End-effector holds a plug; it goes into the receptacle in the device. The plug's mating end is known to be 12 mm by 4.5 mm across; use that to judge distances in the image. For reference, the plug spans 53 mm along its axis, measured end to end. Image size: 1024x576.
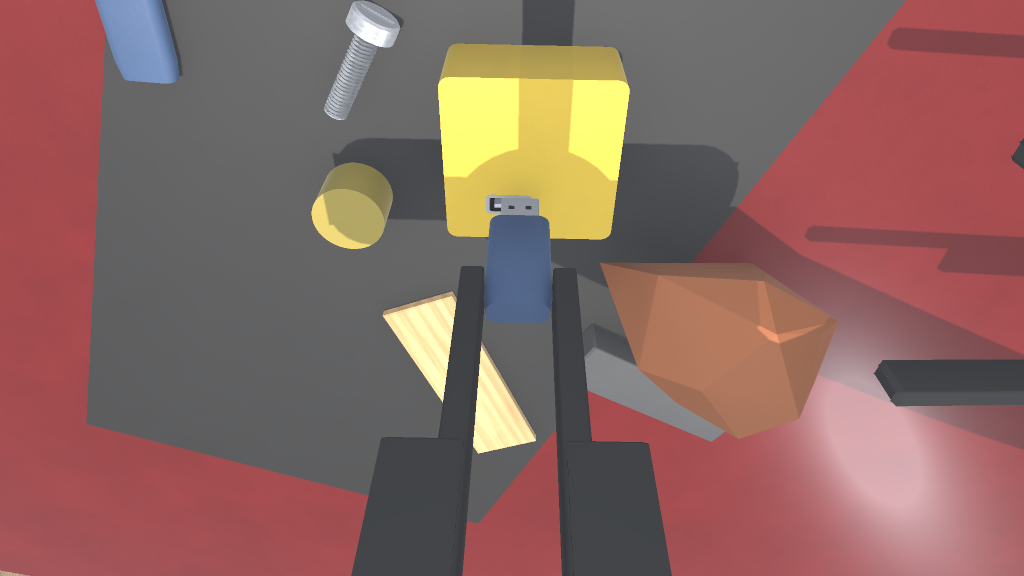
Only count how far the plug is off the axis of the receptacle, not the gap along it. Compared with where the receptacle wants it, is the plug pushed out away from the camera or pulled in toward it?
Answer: Pulled in

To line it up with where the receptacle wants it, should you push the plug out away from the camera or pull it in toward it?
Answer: Push out

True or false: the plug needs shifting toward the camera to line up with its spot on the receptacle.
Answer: False

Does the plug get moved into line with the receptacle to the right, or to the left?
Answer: left

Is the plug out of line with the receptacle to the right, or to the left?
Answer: right
